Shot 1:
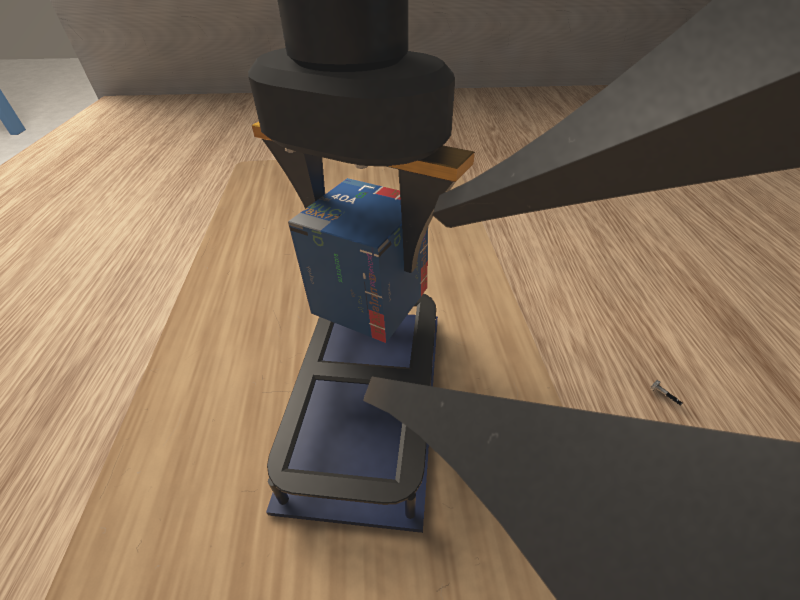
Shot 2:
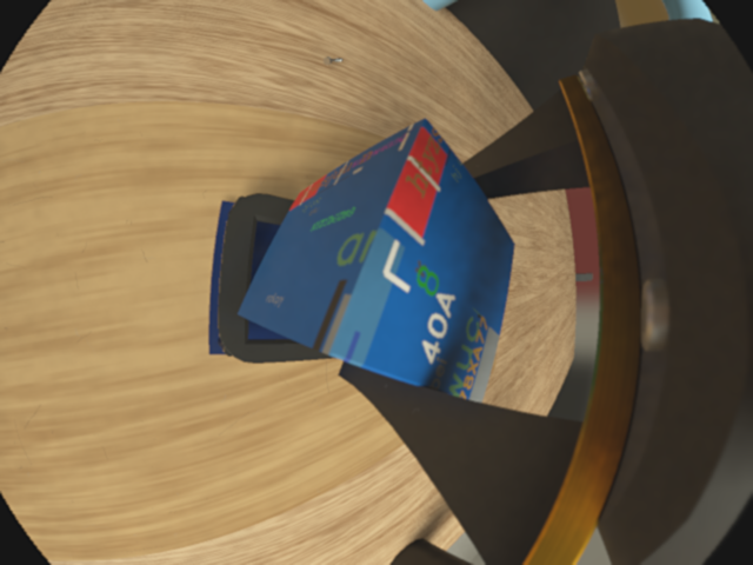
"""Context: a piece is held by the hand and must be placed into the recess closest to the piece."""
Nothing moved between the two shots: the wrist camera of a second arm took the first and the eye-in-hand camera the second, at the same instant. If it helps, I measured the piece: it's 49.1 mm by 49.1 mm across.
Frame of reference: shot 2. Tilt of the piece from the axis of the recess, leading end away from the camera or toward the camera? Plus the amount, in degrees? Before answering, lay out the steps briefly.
If it were straight, the piece would be seen about 30° from end-on
It's seen about 29° from end-on
Its tail end leans 30 - 29 = 1° toward the camera, so its leading end points away from the camera
=> away, 1°

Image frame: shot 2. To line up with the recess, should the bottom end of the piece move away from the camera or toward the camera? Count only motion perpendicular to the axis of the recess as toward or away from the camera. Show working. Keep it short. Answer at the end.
Shot 2: leading end at (322, 281), recess at (304, 283)
Shot 1: leading end at (370, 300), recess at (372, 330)
Let g be the gap along the axis, d the offset away from shot 2's camera, and s the offset downward in shot 2
s ≈ -0.5 mm
In shot 2 it looks 6.9 mm out along the axis: 0.44 g + 0.9 d = 6.9
In shot 1 it looks 17.0 mm out along the axis: 0.68 g - 0.73 d + 0.06 s = 17.0
Solving: g = 21.8 mm, d = -3.0 mm
=> away

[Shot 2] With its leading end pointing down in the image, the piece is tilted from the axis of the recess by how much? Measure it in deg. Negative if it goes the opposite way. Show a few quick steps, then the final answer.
Leading end at (322, 281)
50 mm back along its center line: (427, 276)
If it were straight, that would be at (429, 273)
The difference has a component of 3.5 px down in the image
At about 4.21 px/mm, that's 3.5 / 4.21 = 0.8 mm
Its tail end leans asin(0.8 / 50) = 1° that way, so its leading end points up in the image
=> -1

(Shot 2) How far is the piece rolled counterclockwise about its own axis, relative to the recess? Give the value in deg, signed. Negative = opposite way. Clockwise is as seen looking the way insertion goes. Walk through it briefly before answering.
Across its leading end, its midline runs from (297, 341) to (346, 227)
Matched to the recess, that would run from (319, 345) to (327, 218)
So it's rolled about 22° clockwise
=> -22

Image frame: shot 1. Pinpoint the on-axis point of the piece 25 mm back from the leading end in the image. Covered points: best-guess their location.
(367, 266)

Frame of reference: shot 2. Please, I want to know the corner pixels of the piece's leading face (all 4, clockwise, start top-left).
(299, 193), (386, 257), (347, 361), (237, 314)

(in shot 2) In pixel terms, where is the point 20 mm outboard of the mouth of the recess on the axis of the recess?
(327, 282)

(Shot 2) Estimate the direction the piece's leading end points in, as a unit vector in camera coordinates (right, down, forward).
[-0.65, 0.02, 0.76]

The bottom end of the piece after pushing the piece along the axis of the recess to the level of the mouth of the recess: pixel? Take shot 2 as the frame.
(298, 283)

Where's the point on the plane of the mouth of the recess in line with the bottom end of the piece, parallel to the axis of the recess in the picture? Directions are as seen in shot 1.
(373, 326)
